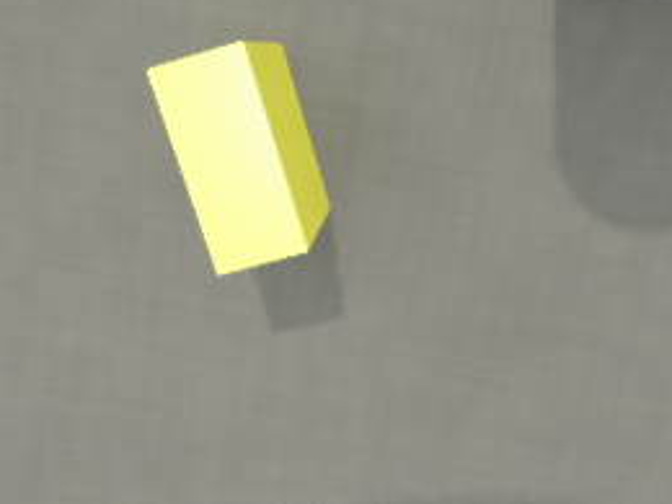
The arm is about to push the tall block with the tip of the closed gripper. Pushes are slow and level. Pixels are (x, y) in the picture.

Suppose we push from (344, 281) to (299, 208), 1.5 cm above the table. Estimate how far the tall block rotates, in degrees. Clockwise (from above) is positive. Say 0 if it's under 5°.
0
